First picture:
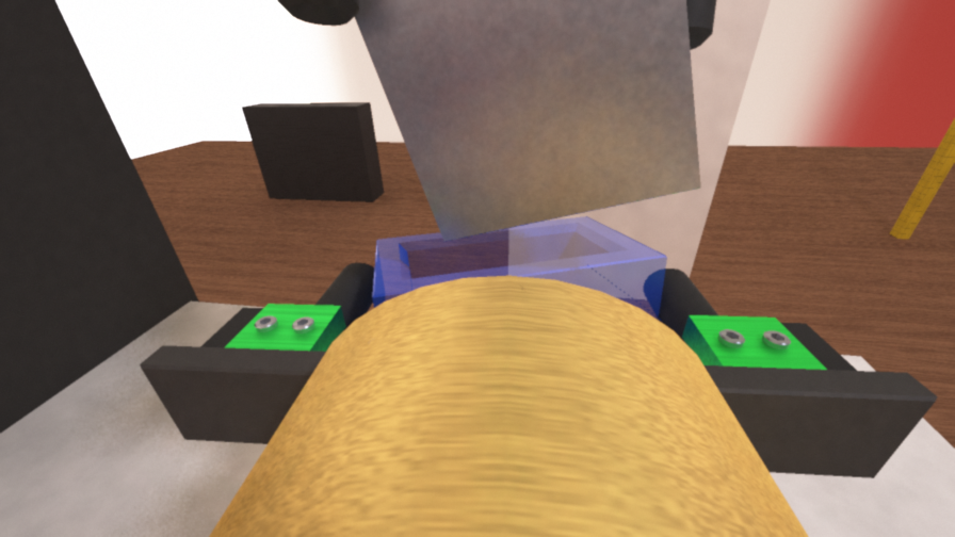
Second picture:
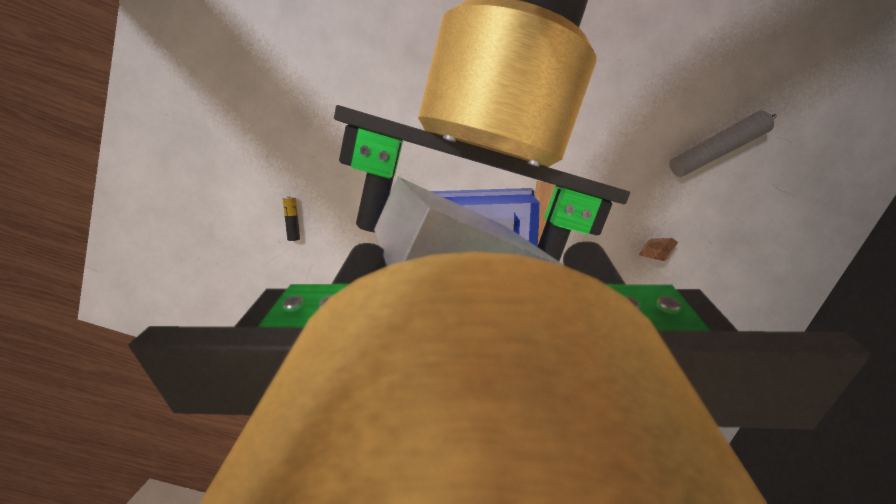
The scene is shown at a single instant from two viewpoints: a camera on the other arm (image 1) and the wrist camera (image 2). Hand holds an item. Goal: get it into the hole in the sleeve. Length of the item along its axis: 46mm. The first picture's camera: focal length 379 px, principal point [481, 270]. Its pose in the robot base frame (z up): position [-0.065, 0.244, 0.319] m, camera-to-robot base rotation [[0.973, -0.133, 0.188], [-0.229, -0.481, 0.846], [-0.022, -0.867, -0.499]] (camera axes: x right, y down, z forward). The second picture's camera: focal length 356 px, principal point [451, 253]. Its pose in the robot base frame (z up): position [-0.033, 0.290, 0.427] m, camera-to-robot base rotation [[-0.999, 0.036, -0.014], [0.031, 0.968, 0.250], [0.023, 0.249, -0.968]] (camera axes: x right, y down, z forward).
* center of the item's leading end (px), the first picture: [561, 199]
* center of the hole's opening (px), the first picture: [505, 246]
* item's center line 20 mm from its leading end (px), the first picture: [537, 101]
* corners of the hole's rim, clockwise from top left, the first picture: [406, 244], [575, 225], [616, 248], [410, 275]
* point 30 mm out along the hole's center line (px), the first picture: [502, 119]
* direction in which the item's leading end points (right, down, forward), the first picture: [0.31, 0.85, 0.41]
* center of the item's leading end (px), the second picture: [443, 227]
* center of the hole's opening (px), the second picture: [463, 247]
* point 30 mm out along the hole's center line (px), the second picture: [468, 278]
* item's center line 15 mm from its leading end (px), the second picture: [455, 240]
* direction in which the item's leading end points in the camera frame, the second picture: [-0.30, -0.36, 0.89]
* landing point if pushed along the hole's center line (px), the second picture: [443, 217]
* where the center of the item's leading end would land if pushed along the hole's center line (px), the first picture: [559, 261]
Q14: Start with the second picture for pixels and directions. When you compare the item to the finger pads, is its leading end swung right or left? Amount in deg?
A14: 20° left
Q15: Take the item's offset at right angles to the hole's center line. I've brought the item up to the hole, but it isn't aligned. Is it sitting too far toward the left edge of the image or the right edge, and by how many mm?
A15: The left edge, 7.5 mm
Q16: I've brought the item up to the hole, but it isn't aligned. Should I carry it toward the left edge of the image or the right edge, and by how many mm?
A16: The right edge, 7.5 mm
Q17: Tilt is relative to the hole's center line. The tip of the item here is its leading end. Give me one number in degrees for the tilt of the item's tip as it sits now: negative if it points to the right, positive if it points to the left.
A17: +16°
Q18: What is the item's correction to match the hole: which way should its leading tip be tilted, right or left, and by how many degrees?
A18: Right, 16 degrees
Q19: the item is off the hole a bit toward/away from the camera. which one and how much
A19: toward, 14.6 mm
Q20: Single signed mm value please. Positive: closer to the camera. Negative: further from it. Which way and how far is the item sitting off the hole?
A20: 14.6
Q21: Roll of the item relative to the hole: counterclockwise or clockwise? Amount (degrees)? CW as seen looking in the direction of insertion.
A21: 29° clockwise
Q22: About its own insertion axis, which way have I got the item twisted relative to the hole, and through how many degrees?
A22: Clockwise, through 29 degrees.
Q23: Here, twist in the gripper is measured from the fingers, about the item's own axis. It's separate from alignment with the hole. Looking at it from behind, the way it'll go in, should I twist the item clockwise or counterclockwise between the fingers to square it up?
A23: counterclockwise
